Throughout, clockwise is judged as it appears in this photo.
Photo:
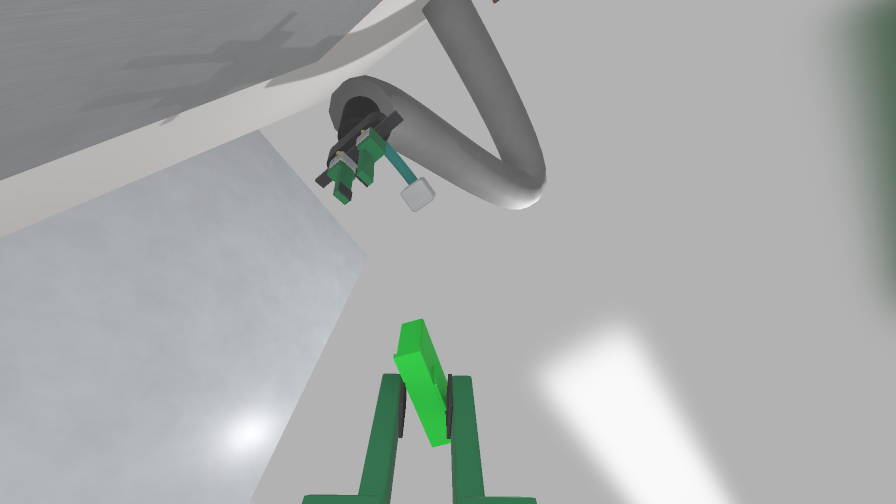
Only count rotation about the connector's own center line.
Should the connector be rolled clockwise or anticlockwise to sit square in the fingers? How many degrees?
20° clockwise
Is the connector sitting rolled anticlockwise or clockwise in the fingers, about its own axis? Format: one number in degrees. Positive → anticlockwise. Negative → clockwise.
+20
